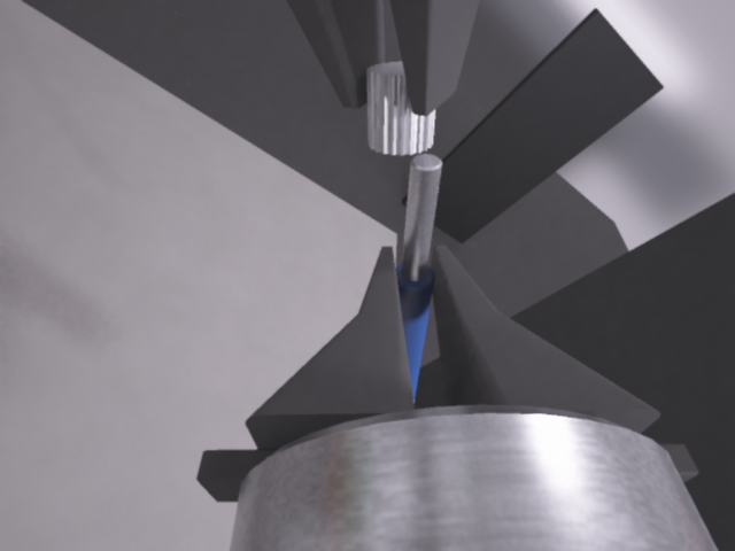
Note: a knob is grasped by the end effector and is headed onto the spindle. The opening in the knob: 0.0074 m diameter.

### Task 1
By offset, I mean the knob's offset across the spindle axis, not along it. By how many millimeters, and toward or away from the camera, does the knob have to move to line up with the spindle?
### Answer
3 mm toward the camera.
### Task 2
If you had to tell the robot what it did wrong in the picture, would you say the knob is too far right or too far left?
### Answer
I'd say it's too far left.
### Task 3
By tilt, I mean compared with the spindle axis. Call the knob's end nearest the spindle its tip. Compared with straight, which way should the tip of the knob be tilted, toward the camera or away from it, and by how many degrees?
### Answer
Away from the camera, 8°
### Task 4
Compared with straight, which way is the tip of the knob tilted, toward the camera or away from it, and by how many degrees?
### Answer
Toward the camera, 8°
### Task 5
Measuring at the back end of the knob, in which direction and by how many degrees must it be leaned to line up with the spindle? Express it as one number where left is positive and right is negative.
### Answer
-2°
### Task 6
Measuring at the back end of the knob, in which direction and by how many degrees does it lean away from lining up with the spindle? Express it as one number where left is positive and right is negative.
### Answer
+2°
